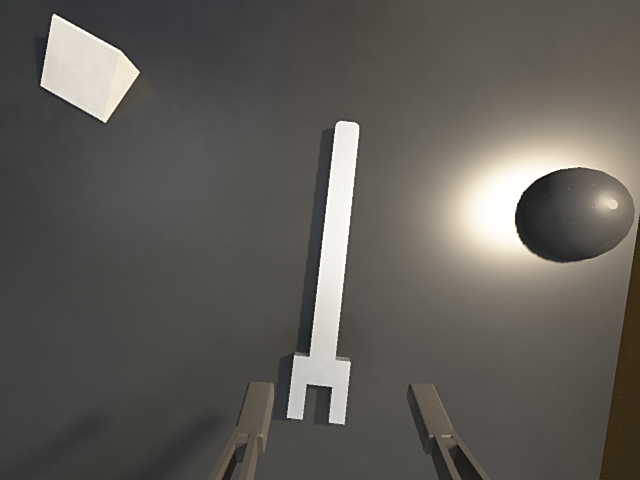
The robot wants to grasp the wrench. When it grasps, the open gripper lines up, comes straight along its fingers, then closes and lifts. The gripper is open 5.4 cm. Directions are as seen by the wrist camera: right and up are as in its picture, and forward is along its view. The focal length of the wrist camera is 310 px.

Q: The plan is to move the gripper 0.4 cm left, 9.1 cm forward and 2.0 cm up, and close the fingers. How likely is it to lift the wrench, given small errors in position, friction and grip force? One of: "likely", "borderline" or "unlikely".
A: borderline

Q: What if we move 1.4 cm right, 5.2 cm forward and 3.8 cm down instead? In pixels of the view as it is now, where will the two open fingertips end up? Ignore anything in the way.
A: [311, 413] and [405, 414]

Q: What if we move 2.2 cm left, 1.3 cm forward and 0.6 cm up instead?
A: [229, 361] and [350, 362]

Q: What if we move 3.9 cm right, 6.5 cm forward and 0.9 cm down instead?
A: [353, 353] and [440, 354]
